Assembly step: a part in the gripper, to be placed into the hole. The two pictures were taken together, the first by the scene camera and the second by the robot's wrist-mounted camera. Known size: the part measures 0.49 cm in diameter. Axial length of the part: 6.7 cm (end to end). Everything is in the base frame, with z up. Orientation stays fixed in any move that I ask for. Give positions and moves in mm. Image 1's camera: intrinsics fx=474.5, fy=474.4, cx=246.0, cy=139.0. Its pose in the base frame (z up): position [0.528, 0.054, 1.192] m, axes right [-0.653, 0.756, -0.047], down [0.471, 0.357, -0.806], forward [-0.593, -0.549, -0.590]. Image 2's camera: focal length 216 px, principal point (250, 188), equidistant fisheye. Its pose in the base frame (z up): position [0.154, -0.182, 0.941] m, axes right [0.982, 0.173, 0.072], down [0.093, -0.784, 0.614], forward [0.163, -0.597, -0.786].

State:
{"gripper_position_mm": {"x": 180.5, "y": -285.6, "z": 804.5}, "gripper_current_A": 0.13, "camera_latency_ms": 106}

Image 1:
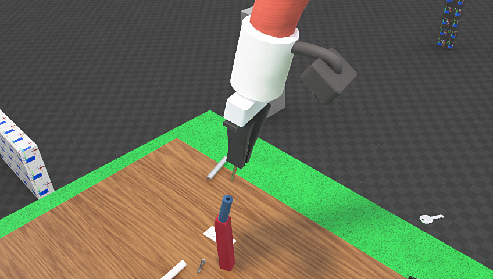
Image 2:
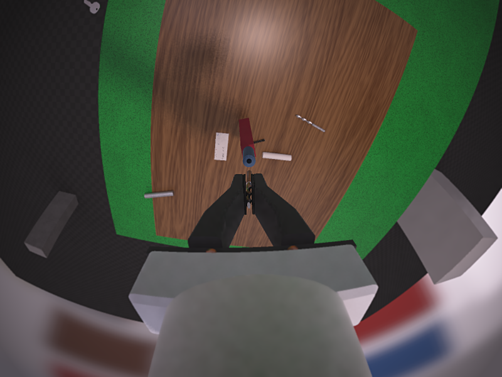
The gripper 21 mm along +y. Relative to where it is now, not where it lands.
{"x": 0.0, "y": 21.0, "z": 0.0}

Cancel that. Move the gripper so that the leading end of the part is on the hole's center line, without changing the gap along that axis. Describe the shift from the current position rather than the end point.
{"x": 0.4, "y": 0.8, "z": -0.2}
